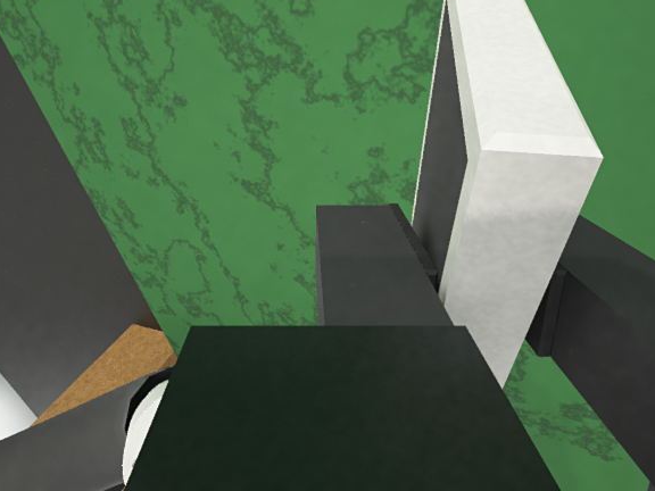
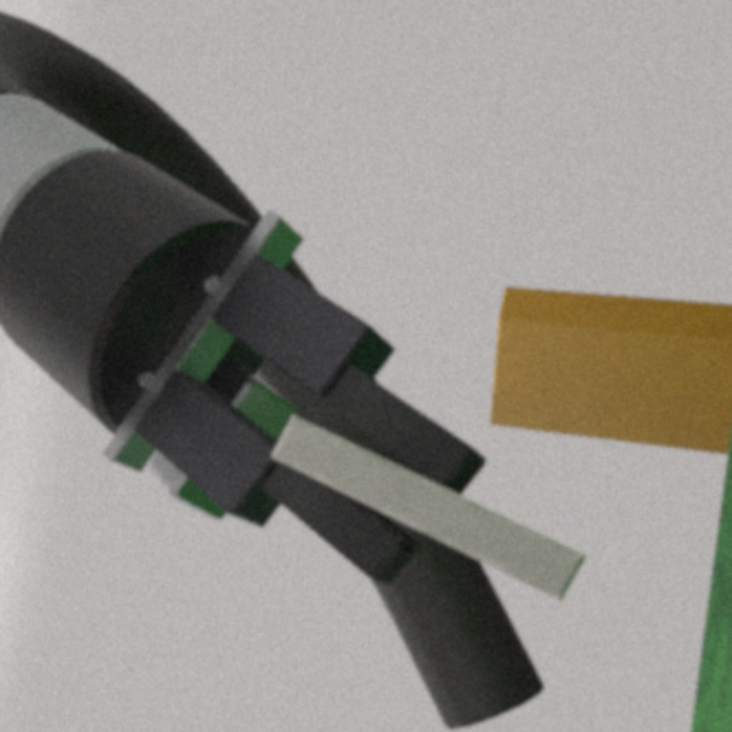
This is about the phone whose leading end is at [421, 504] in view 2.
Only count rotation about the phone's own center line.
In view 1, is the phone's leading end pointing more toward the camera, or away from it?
away
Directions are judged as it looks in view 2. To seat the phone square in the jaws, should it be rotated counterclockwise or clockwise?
clockwise
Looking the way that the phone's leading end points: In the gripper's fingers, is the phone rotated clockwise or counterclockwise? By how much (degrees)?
clockwise, 10.1 degrees
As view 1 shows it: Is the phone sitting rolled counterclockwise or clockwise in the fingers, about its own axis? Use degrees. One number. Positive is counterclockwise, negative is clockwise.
-10.1
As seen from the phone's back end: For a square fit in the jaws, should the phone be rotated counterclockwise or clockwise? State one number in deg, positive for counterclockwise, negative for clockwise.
10.1
